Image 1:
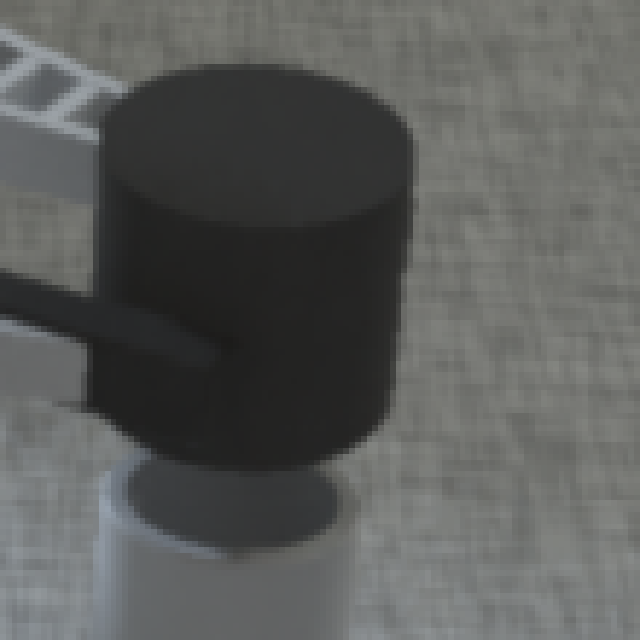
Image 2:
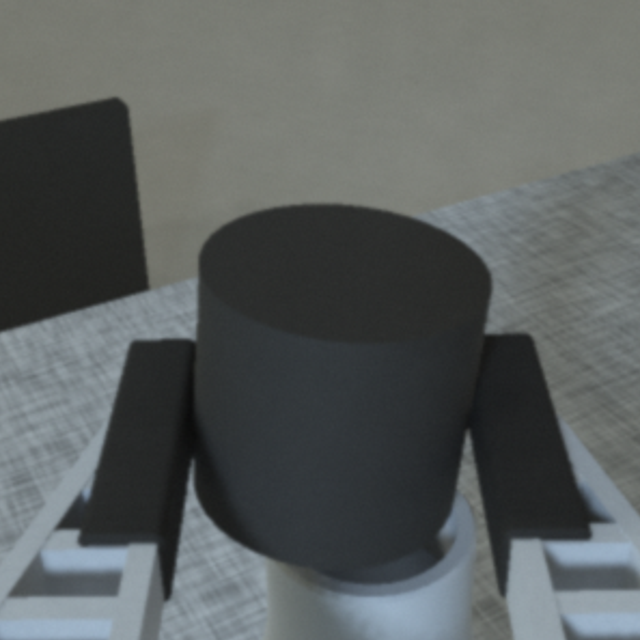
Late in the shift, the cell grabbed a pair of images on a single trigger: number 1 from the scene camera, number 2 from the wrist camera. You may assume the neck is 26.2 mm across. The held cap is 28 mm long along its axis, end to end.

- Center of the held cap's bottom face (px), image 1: (239, 386)
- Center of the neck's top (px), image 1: (233, 495)
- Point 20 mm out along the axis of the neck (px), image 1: (248, 315)
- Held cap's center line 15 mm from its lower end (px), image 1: (249, 257)
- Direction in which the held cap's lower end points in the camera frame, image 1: [-0.05, 0.82, 0.58]
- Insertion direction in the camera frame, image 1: [-0.07, 0.87, 0.49]
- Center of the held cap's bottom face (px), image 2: (323, 478)
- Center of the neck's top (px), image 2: (369, 519)
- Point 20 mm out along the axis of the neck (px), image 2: (370, 386)
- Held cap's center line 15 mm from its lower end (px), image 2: (334, 370)
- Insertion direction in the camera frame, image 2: [0.02, 0.86, 0.51]
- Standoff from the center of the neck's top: 9 mm
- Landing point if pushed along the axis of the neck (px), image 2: (325, 535)
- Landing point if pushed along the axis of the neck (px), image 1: (233, 465)

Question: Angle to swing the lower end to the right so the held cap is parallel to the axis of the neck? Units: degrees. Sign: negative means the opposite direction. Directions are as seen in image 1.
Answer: -0.6

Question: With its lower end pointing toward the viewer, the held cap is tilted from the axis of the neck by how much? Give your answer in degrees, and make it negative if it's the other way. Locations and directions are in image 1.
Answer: -5.9

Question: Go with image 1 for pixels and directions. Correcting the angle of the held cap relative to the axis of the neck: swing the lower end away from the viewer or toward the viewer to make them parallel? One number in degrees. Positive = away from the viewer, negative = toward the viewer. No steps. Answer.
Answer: -5.9

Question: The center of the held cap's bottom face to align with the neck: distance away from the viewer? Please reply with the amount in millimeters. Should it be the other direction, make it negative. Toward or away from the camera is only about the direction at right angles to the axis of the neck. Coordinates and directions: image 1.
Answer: -6

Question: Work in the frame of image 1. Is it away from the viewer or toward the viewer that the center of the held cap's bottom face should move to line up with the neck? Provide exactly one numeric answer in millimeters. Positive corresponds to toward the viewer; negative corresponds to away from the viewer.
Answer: 6

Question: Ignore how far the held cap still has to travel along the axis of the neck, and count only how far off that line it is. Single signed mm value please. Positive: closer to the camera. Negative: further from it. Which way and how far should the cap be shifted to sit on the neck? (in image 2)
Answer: -3

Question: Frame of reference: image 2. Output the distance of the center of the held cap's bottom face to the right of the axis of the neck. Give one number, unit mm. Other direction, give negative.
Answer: -5
